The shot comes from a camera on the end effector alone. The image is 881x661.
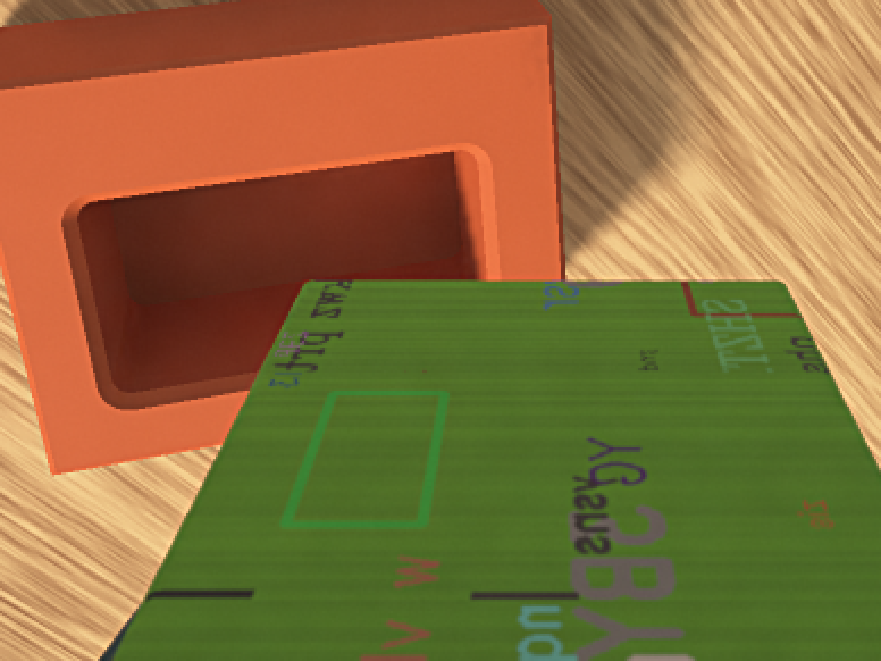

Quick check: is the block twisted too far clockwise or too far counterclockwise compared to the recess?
clockwise

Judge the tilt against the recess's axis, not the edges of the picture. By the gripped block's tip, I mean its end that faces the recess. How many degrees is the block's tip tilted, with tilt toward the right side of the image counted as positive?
12°

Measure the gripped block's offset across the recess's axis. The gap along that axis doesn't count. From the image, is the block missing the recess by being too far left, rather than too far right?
No

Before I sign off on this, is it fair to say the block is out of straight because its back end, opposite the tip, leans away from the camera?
No
